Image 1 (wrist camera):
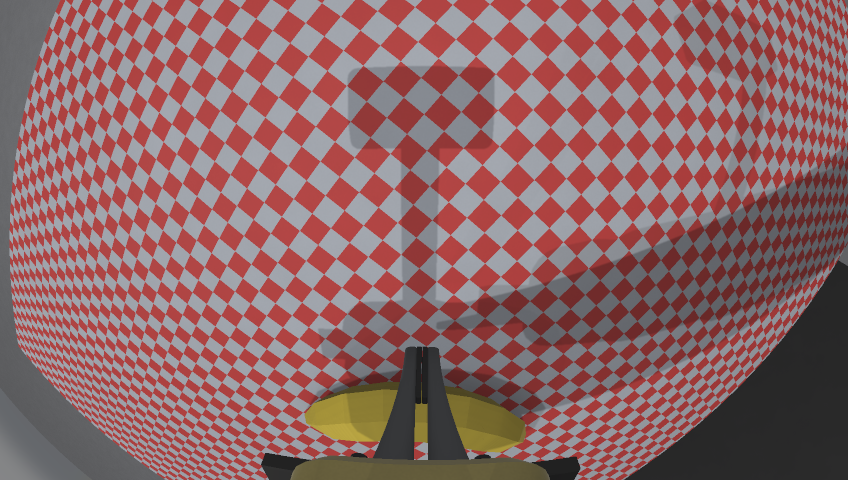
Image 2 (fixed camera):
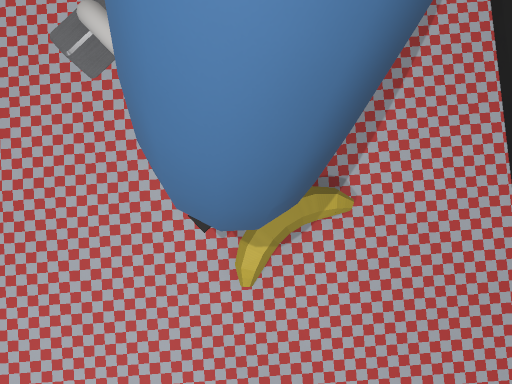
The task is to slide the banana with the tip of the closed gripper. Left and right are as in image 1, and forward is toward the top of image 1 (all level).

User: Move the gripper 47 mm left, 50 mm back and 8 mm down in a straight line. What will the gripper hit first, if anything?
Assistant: The banana
